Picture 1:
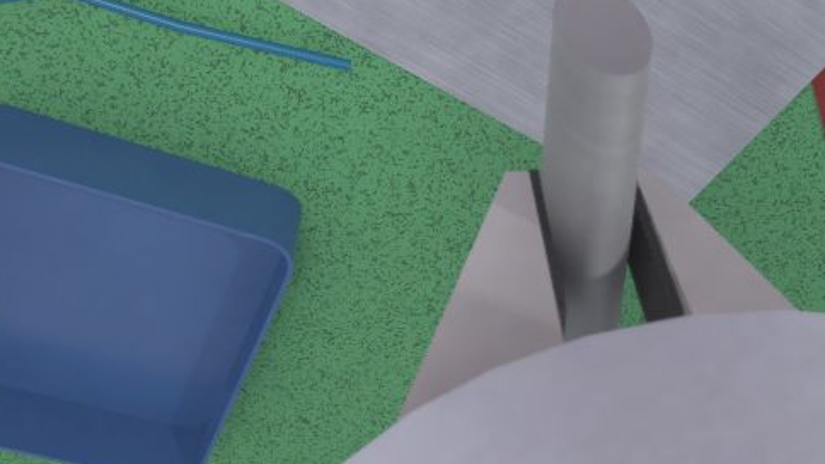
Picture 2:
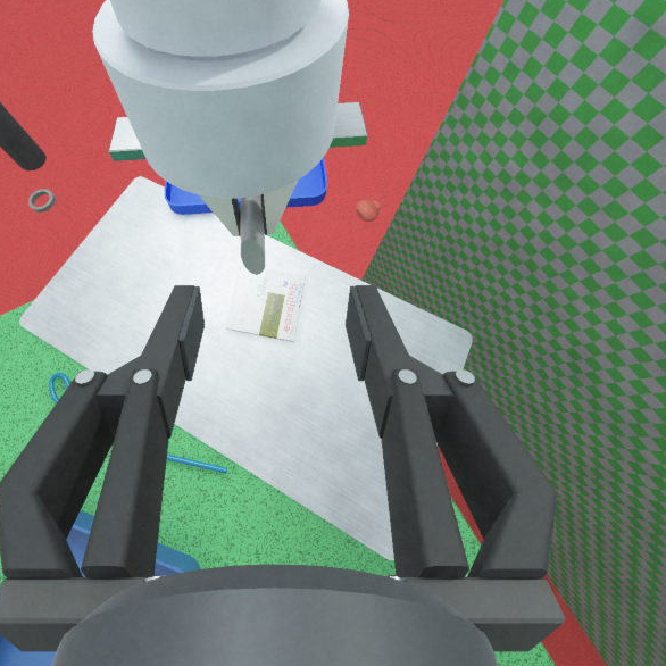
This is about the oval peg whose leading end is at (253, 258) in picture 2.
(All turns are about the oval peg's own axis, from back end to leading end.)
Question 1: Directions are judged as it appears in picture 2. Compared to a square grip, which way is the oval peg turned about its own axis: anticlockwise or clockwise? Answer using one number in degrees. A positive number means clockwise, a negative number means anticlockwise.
-2.5
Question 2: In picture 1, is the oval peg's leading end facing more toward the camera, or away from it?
Away
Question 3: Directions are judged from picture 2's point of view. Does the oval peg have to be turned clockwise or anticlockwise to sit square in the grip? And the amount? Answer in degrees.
Clockwise, 2.5°
